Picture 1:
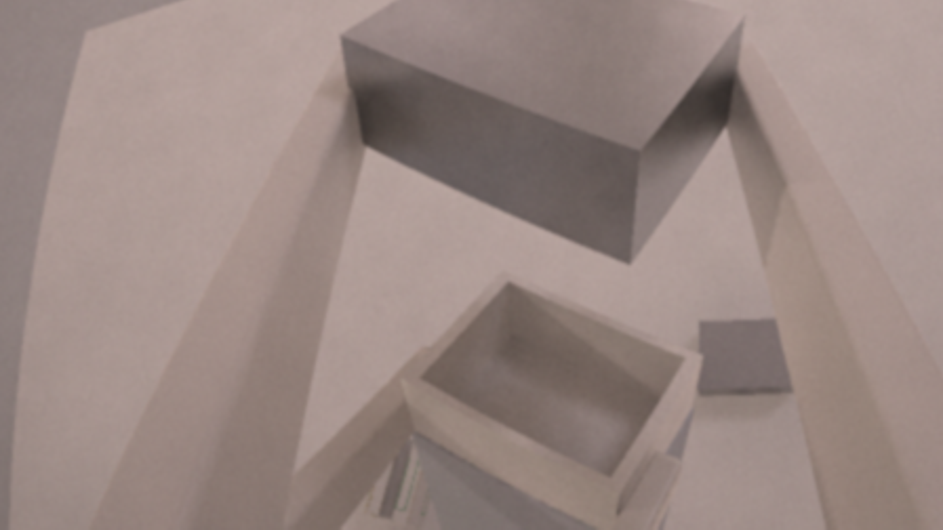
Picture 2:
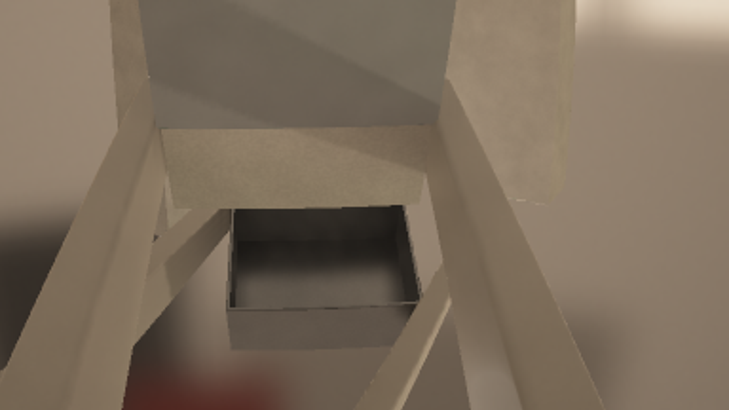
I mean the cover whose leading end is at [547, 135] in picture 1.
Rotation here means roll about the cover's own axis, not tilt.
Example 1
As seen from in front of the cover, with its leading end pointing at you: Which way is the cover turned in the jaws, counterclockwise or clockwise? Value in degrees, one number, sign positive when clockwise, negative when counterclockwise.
-31.9
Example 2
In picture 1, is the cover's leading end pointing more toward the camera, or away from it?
away
